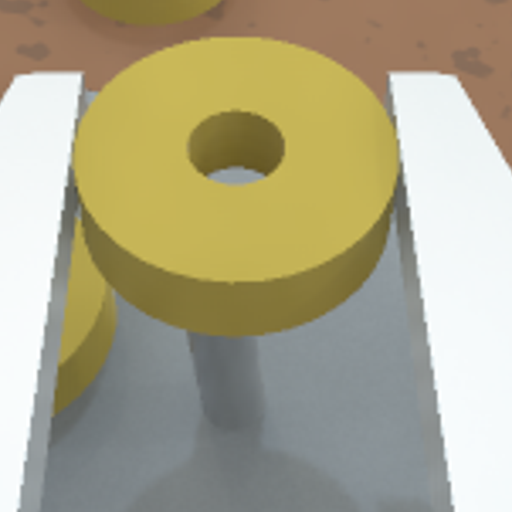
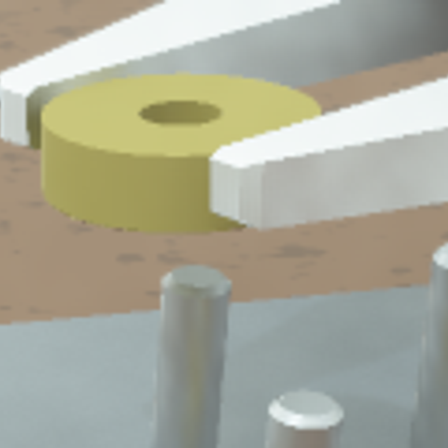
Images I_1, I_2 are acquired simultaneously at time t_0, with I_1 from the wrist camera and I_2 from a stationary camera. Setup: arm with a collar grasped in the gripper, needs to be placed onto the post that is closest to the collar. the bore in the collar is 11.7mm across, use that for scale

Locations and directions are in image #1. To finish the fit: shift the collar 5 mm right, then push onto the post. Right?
No. That move goes the wrong way. Swing the collar's rear end 5 degrees left, pivoting on its leading end. Shift the collar 5 mm left. Then slide it straight on.
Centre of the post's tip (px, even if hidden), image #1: (209, 262)
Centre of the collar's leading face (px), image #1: (236, 203)
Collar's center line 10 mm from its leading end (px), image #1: (236, 150)
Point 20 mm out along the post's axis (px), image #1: (191, 162)
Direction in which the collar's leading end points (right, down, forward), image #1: [0.00, 0.74, 0.67]
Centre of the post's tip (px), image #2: (197, 276)
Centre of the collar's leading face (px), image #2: (180, 189)
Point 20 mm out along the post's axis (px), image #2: (208, 138)
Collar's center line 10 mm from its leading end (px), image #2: (180, 117)
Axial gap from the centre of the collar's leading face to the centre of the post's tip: 11 mm
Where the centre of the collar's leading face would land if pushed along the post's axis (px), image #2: (174, 265)
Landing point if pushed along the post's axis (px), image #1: (243, 258)

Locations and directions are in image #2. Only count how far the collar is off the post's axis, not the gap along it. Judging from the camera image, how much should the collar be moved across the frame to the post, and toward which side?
3 mm toward the right

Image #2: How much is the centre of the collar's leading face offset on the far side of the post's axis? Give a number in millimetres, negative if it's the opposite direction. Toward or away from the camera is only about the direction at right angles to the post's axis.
+3

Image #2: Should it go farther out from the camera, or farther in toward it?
Farther in toward the camera, 3 mm.
